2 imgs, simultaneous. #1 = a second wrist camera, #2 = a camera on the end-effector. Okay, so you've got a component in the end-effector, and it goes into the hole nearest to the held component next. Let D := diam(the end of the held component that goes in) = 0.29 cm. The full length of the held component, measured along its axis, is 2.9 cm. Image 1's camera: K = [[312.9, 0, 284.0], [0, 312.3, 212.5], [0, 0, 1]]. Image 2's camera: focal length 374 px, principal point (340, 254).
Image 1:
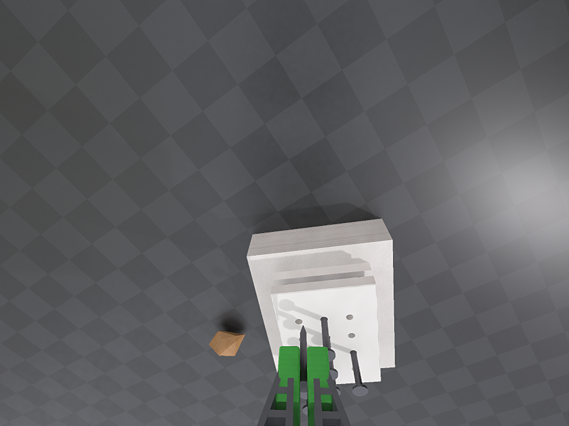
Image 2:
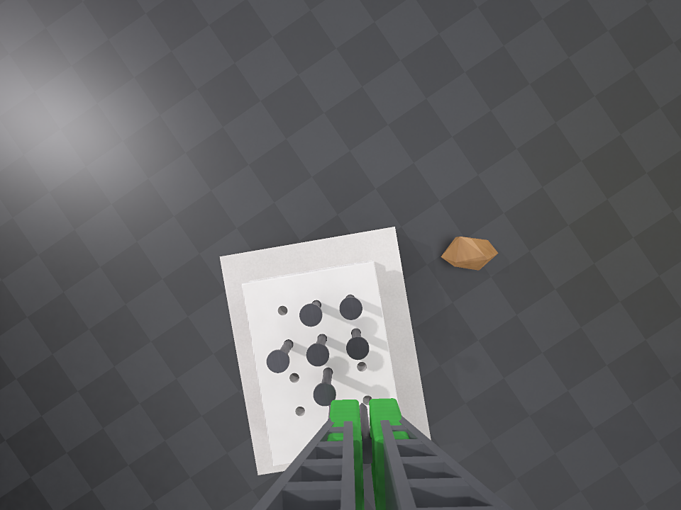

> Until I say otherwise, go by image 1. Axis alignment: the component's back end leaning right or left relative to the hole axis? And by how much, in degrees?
0 degrees
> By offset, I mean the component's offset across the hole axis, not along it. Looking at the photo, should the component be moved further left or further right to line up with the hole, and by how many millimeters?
Further left, 1.9 mm
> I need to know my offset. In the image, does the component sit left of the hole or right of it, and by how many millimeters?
Right of it, 1.9 mm
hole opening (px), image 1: (298, 321)
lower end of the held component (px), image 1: (303, 325)
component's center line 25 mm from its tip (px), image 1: (303, 376)
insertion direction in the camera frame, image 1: [0.05, -0.45, 0.89]
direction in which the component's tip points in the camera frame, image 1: [0.05, -0.45, 0.89]
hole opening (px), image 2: (367, 400)
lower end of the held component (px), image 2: (362, 403)
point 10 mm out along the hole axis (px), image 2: (369, 413)
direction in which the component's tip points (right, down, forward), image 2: [0.02, -0.02, 1.00]
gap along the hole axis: 2.2 mm
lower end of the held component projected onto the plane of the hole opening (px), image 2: (361, 400)
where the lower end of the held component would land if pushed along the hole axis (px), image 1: (303, 321)
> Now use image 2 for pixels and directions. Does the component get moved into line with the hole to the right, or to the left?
right
